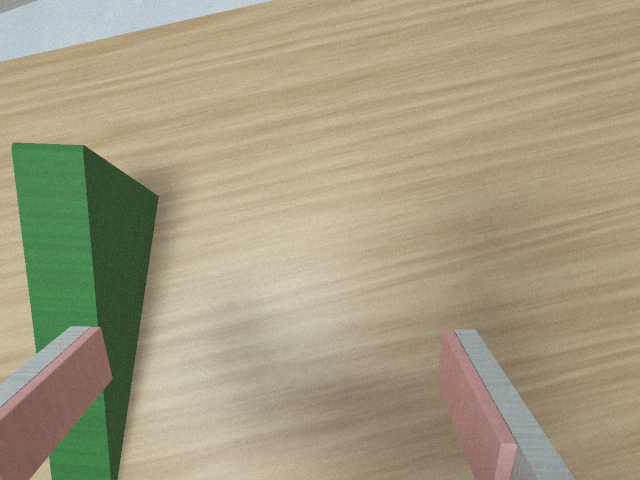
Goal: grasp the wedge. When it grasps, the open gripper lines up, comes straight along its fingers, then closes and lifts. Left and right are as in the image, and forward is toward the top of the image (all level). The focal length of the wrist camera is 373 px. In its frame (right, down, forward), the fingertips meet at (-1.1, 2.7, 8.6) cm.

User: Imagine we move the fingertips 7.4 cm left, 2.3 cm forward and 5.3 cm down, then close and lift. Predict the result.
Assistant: It's held firmly, and lifts cleanly.

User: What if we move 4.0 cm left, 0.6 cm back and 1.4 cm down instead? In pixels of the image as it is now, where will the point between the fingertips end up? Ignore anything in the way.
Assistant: (128, 371)

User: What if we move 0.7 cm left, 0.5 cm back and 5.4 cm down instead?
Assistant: (275, 353)

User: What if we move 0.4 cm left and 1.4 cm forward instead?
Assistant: (255, 294)
